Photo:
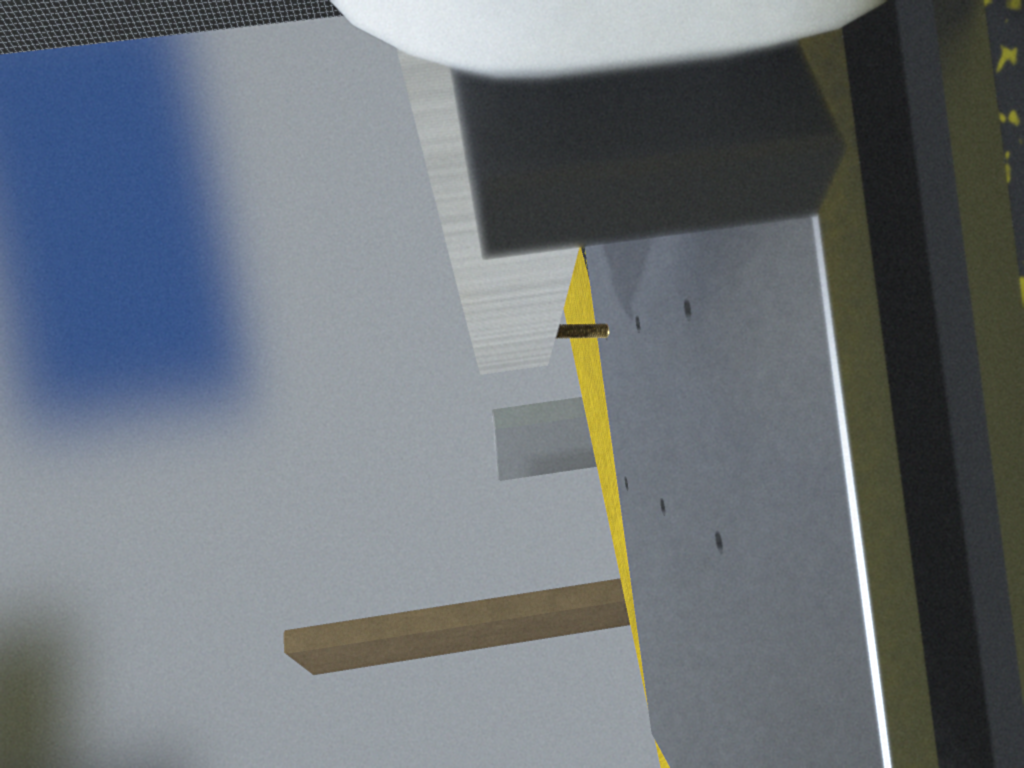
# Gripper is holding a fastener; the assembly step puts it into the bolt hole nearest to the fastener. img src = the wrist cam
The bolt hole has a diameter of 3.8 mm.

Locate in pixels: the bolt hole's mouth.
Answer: (637, 323)
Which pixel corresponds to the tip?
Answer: (606, 330)
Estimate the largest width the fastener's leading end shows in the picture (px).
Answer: 15 px
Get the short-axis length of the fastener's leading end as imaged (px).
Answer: 6 px
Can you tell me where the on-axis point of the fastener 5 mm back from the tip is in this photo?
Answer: (583, 331)
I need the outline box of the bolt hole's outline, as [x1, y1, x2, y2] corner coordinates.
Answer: [635, 314, 640, 333]
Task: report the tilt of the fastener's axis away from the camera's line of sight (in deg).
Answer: 68°
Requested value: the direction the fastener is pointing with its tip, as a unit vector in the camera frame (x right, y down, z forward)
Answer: [0.96, -0.03, 0.27]
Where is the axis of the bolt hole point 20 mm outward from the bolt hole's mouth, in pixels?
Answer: (540, 337)
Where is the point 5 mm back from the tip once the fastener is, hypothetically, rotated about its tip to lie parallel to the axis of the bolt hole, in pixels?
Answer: (582, 334)
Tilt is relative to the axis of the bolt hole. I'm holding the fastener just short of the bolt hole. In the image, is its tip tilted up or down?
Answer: Down
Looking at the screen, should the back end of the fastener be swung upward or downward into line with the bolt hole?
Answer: downward
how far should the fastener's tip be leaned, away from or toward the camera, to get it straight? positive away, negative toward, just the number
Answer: -12°
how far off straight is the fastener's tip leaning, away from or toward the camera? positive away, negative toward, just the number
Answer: +12°
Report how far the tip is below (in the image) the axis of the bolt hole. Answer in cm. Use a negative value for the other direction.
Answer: 0.05
